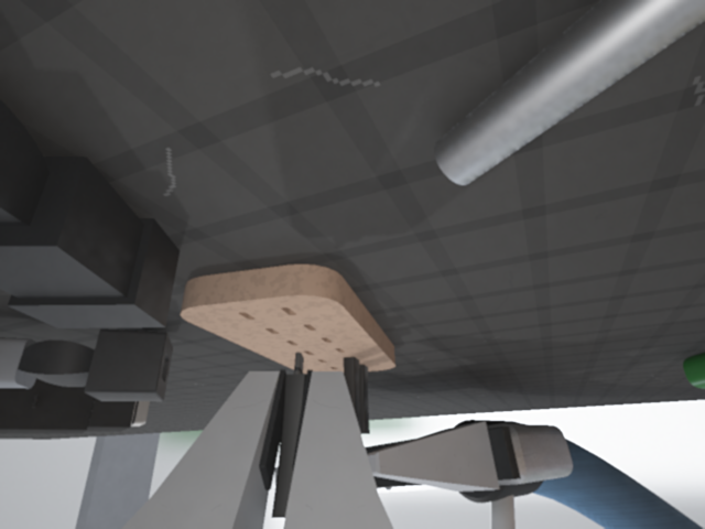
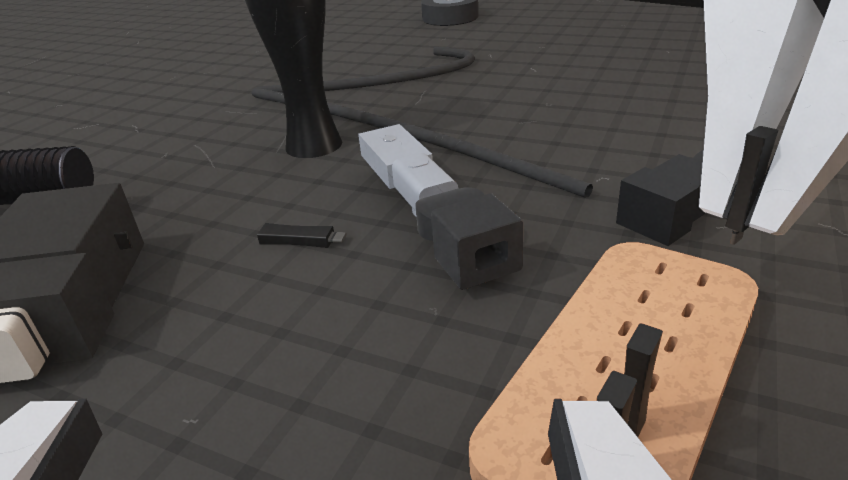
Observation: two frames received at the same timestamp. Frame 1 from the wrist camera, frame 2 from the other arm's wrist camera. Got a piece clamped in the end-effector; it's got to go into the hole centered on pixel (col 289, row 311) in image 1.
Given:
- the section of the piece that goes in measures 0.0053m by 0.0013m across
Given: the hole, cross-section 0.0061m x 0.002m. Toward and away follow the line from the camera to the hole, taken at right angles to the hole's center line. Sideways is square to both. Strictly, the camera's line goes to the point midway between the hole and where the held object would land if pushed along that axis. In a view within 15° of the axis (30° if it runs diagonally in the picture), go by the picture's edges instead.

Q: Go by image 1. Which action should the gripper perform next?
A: Tilt the piece's rear end 2.0 degrees right and 3.0 degrees away from the camera, pivoting on its tip. Roll it 13.4 degrees counterclockwise, as seen from its rear end. Move the piece 3 mm left and 6 mm away from the camera. Then guide it straight in.

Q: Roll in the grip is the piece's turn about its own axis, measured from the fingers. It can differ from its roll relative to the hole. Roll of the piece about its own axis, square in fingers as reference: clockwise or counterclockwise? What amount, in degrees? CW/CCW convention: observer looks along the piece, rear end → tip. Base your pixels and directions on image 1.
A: 0.0 degrees
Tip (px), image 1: (299, 355)
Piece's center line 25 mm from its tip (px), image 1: (289, 488)
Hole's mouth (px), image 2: (702, 280)
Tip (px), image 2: (736, 240)
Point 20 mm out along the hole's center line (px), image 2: (717, 216)
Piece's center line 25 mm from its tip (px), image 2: (758, 149)
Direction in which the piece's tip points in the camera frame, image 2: [0.05, 0.86, 0.50]
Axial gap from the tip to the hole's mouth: 12 mm
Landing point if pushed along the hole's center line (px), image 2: (726, 277)
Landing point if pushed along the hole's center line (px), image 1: (302, 303)
